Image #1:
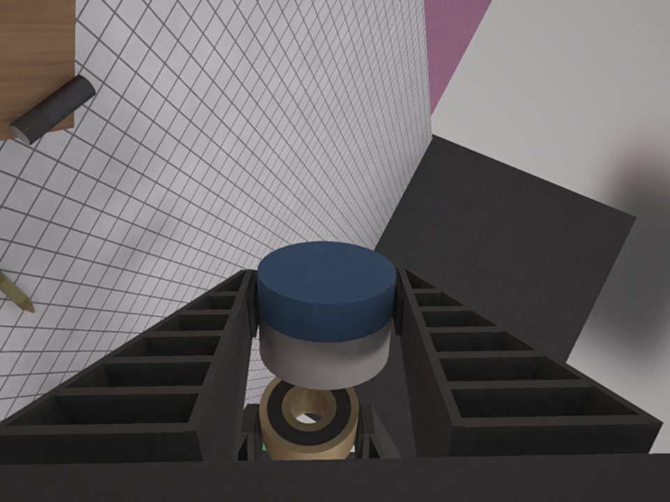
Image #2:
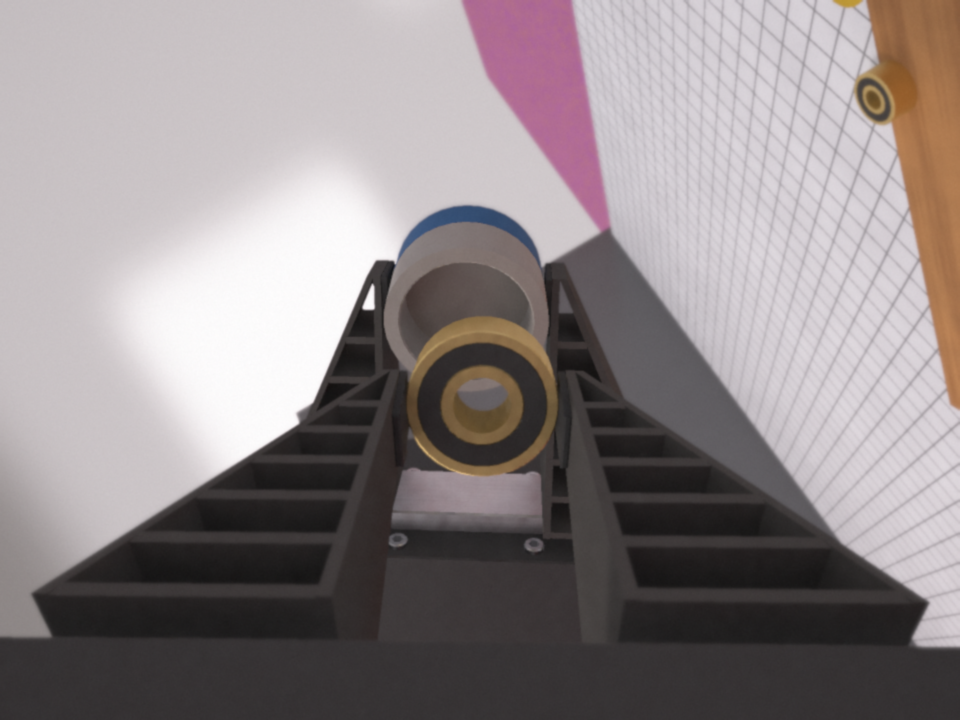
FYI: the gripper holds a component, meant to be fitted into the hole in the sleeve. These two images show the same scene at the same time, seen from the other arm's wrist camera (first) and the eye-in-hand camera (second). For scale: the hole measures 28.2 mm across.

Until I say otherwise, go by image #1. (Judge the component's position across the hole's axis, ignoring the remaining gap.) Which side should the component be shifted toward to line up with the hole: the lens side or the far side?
the far side
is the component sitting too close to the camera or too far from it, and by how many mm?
too close to the camera, 4.3 mm
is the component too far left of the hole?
yes
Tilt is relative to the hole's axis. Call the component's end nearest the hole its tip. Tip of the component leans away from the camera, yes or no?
No
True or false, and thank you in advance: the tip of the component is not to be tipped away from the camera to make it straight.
False
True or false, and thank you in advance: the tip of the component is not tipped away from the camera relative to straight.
True
